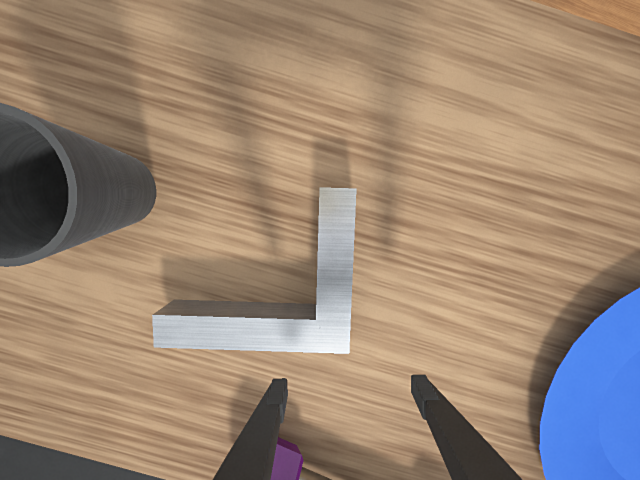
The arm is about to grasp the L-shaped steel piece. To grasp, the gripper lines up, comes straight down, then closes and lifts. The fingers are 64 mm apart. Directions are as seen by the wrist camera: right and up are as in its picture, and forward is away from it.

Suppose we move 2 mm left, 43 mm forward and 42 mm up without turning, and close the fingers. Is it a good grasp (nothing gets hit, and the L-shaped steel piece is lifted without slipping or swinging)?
Yes.
